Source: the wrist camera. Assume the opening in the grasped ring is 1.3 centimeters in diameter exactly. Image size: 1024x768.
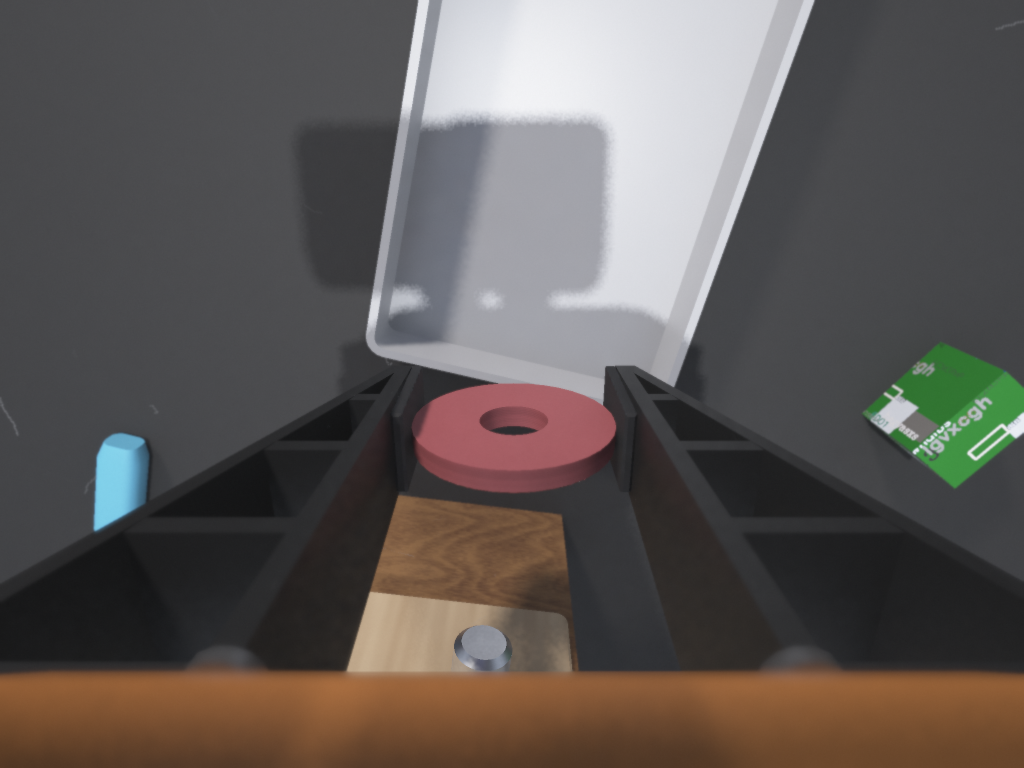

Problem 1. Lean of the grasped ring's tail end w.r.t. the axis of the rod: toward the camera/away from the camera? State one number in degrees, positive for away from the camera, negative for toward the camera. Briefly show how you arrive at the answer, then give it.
Leading end at (513, 440)
10 mm back along its center line: (513, 392)
If it were straight, that would be at (520, 392)
The difference has a component of 0.3 px toward the camera
At about 2.0 px/mm, that's 0.3 / 2.0 = 0.2 mm
Its tail end leans asin(0.2 / 10) = 1° that way, so its leading end points away from the camera
=> -1

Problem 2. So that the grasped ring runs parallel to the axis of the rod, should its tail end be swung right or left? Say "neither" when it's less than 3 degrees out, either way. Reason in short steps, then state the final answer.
Leading end at (513, 440)
10 mm back along its center line: (513, 392)
If it were straight, that would be at (520, 392)
The difference has a component of 7.0 px left
At about 5.41 px/mm, that's 7.0 / 5.41 = 1.3 mm
Its tail end leans asin(1.3 / 10) = 7° that way, so its leading end points right
=> Right

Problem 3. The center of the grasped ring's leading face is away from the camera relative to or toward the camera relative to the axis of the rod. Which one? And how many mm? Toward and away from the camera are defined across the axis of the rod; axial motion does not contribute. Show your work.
Leading end at (513, 440), rod at (484, 641)
Gap along the axis ≈ 45.5 mm
Pushed straight on, it lands at (486, 626)
Its miss has a component of 15.7 px away from the camera
Scale that way ≈ 3.5 px/mm
Offset = 15.7 / 3.5 = 4.5 mm
=> 4.5 mm away

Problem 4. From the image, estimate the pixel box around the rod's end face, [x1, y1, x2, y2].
[461, 625, 506, 659]

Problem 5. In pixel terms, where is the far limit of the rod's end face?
(486, 625)

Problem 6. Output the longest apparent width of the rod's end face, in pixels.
45

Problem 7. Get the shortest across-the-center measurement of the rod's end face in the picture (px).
34

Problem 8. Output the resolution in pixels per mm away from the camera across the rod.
3.6

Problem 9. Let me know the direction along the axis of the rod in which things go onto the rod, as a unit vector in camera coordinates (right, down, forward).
[-0.13, 0.93, 0.36]

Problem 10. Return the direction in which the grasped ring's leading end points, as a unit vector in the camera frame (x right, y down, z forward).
[0.00, 0.93, 0.36]
